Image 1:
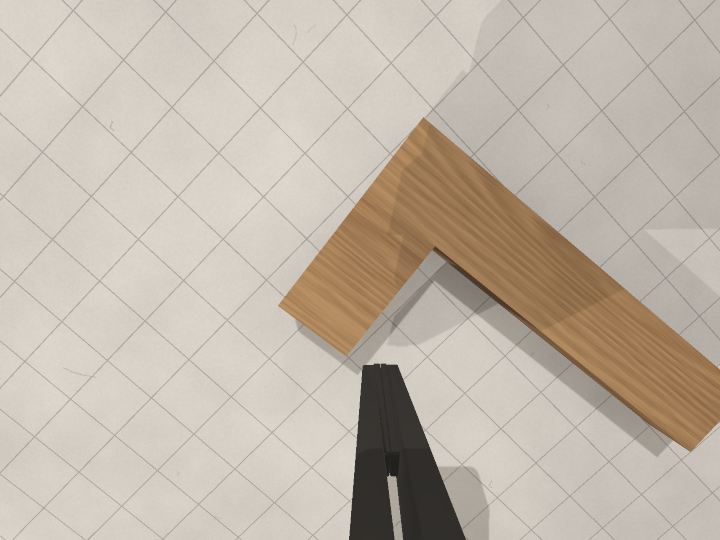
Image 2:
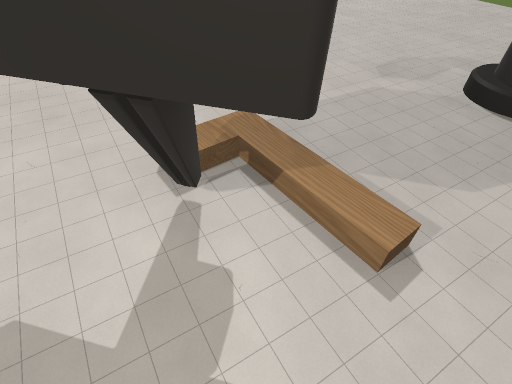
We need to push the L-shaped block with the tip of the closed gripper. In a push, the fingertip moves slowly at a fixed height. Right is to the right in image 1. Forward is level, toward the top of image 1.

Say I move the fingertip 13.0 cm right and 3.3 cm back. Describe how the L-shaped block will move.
It slides along with almost no turn.
